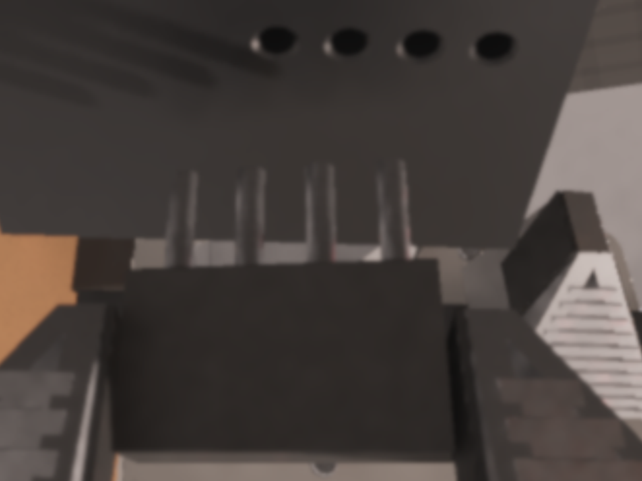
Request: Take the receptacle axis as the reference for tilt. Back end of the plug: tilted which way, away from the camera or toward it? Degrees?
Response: Away from the camera, 17°
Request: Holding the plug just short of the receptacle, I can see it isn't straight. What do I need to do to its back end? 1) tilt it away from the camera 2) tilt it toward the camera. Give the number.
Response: 2
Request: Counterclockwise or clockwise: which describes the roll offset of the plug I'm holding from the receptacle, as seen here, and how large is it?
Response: Counterclockwise, 11°.
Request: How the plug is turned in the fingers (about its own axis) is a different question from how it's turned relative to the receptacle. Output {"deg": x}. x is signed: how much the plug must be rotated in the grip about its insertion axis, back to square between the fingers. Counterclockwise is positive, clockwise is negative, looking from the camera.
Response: {"deg": -9}
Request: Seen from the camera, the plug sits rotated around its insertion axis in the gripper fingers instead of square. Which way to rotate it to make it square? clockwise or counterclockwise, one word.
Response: clockwise
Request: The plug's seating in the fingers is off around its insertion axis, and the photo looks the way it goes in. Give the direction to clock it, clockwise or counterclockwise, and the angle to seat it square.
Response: clockwise, 9°
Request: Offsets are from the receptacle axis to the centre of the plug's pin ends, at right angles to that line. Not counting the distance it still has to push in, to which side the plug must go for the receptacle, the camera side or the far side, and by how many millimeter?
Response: To the camera side, 12.6 mm.
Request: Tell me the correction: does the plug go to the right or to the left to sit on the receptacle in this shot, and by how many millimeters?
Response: To the right, 12.0 millimeters
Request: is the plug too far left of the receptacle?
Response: yes
